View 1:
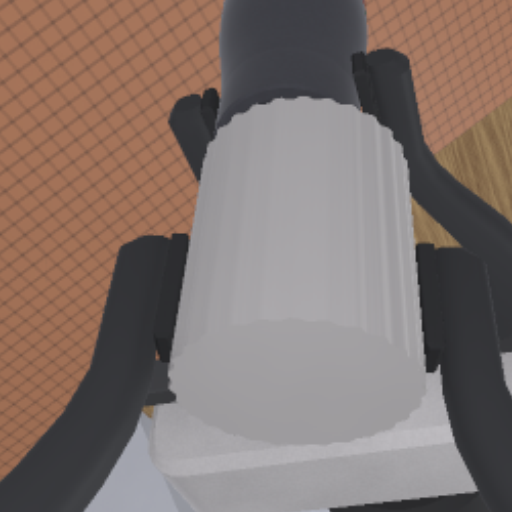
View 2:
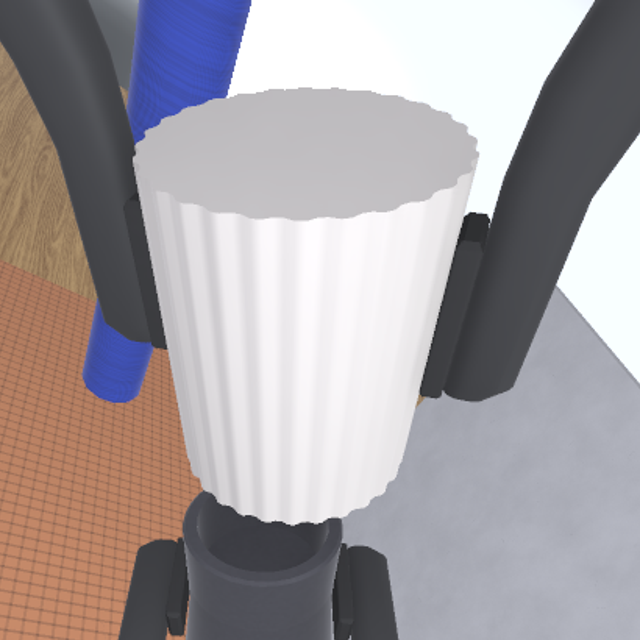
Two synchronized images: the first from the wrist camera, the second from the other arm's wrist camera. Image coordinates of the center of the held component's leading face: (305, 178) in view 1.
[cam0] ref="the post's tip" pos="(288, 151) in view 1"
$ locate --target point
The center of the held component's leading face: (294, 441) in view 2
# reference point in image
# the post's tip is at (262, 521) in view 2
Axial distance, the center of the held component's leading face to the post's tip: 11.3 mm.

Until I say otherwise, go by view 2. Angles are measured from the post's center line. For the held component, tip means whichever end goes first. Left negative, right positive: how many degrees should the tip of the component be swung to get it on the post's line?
-2°
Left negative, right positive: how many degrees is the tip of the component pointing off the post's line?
2°
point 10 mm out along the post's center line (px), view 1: (286, 194)
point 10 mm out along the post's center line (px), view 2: (264, 464)
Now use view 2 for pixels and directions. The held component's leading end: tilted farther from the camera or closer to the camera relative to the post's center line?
farther
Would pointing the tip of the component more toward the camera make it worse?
No
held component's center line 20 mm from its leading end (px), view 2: (298, 285)
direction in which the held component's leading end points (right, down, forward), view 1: [0.03, -0.78, 0.63]
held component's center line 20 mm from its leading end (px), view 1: (300, 301)
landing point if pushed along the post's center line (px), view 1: (306, 129)
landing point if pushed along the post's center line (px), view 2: (288, 506)
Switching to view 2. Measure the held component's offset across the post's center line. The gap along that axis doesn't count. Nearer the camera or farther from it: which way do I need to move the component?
Nearer the camera.
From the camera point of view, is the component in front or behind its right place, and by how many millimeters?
Behind, 3.2 mm
